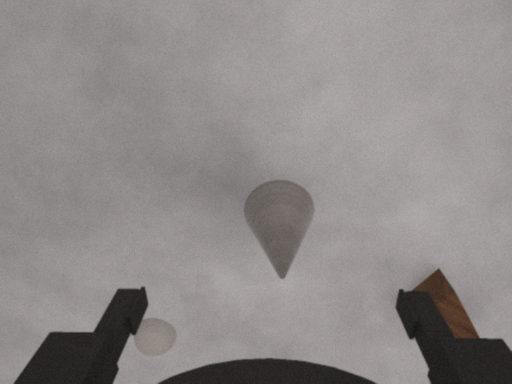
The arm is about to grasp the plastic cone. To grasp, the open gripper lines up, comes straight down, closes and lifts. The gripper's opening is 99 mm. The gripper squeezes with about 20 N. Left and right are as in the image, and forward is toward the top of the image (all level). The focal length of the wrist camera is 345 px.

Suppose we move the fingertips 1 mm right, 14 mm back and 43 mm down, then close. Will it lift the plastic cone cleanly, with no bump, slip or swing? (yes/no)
yes

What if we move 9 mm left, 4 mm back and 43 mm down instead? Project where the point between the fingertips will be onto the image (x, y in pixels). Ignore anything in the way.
(251, 243)

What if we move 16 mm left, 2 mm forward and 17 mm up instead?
(225, 324)

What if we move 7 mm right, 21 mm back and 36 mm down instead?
(282, 278)

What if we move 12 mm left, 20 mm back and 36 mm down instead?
(247, 275)

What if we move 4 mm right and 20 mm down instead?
(279, 264)

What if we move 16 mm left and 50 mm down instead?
(240, 228)

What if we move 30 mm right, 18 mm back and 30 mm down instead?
(330, 283)

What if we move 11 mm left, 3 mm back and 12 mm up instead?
(240, 324)
